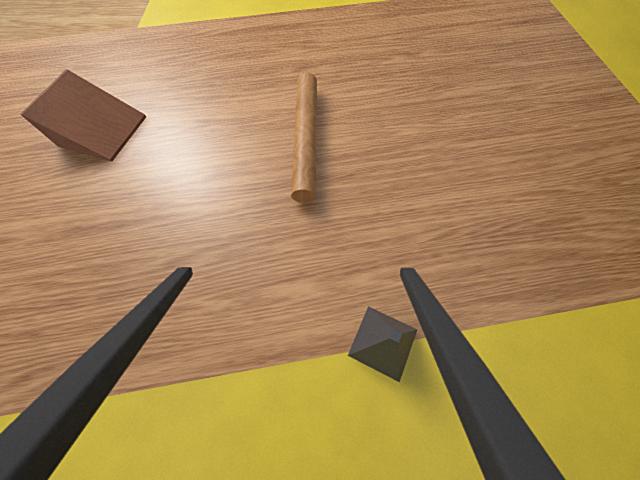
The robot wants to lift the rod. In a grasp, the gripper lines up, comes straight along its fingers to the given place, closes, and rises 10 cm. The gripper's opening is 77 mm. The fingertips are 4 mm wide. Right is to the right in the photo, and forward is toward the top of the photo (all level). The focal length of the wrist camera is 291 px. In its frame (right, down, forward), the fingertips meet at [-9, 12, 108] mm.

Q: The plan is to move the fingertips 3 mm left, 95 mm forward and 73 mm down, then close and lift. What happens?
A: The fingers miss it, and close on air.
